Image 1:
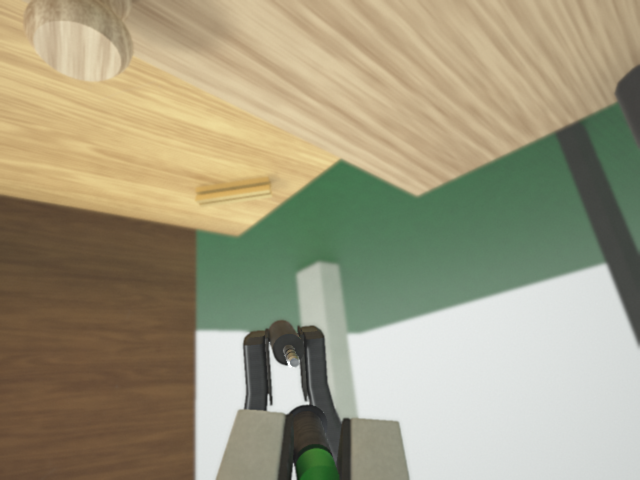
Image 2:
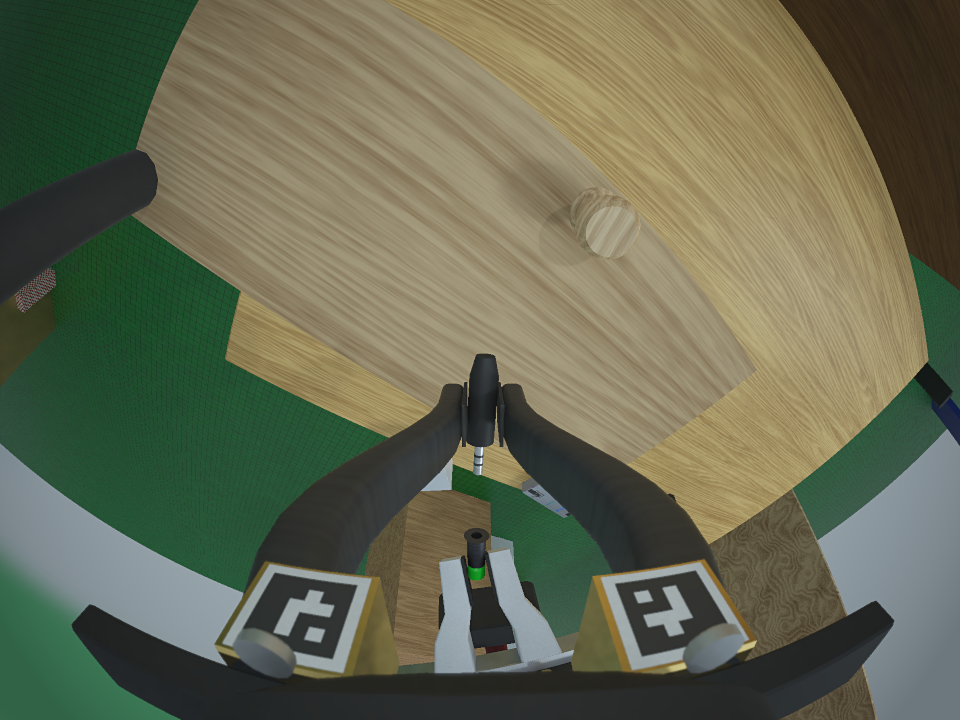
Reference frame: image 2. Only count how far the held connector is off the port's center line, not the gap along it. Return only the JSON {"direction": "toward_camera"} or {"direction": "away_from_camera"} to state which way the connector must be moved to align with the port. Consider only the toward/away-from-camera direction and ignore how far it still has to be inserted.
{"direction": "toward_camera"}

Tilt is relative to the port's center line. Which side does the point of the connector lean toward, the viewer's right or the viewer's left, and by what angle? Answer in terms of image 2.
The viewer's left, 3°

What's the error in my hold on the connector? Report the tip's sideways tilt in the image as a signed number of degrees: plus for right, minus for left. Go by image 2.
-3°
